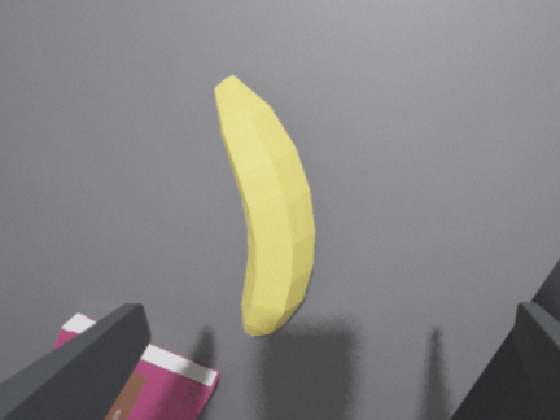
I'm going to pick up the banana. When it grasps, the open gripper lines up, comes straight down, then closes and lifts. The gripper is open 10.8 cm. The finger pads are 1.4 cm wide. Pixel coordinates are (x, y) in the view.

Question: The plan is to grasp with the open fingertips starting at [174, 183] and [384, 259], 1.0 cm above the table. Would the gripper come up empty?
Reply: No
